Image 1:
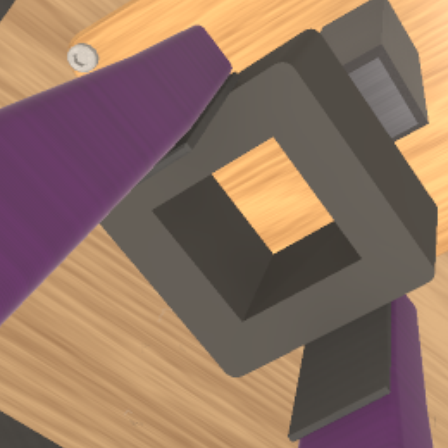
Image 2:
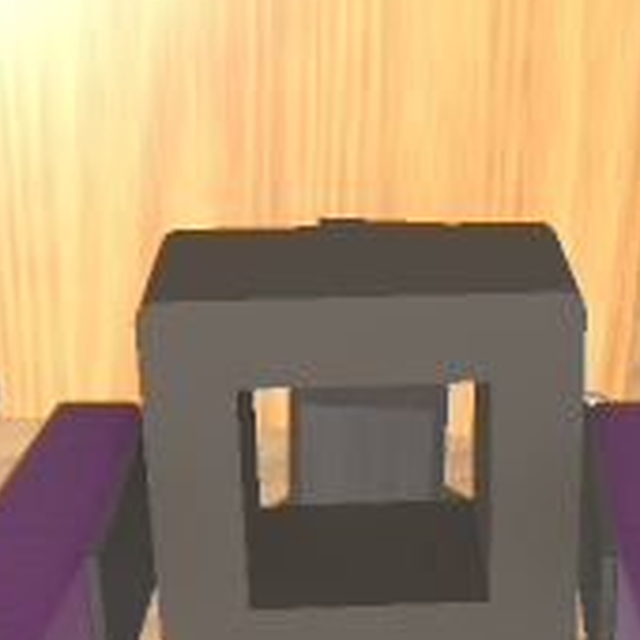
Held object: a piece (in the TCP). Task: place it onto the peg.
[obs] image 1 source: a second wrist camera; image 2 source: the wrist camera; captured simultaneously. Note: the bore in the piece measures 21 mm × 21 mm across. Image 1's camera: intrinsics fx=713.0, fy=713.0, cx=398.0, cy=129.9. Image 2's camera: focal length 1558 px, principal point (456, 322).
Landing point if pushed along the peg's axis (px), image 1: (296, 147)
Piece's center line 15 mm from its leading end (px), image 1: (264, 220)
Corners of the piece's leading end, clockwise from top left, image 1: (131, 140), (314, 23), (442, 212), (263, 307)
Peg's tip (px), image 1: (363, 110)
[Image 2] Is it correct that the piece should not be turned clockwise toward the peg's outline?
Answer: No
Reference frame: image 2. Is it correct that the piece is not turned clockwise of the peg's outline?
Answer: Yes
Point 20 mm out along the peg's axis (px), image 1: (359, 155)
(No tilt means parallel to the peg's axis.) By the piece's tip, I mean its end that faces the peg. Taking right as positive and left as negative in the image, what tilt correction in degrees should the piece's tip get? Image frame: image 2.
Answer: 3°
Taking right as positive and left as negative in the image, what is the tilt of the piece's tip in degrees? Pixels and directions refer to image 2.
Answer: -3°
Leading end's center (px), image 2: (364, 405)
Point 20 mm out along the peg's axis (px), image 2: (358, 571)
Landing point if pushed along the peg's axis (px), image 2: (369, 347)
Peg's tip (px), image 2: (366, 464)
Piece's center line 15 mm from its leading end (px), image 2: (366, 477)
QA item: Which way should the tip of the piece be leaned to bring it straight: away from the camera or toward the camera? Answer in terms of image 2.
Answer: The tip should be leaned 4° toward the camera.
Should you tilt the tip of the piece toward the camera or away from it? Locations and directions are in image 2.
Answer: toward
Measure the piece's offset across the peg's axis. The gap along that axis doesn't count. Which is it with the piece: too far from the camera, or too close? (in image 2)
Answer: Too close to the camera, 14 mm.
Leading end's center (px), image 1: (287, 176)
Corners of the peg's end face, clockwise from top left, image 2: (301, 404), (434, 410), (428, 522), (300, 517)
